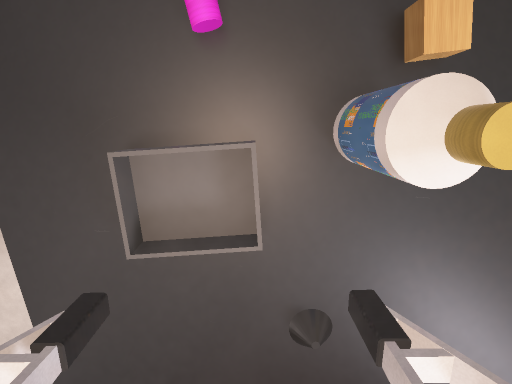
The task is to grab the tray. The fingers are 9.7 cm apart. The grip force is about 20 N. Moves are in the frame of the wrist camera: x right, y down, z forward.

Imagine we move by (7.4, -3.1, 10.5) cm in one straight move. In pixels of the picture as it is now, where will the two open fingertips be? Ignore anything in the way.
(275, 209) and (399, 208)

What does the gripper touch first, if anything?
Nothing
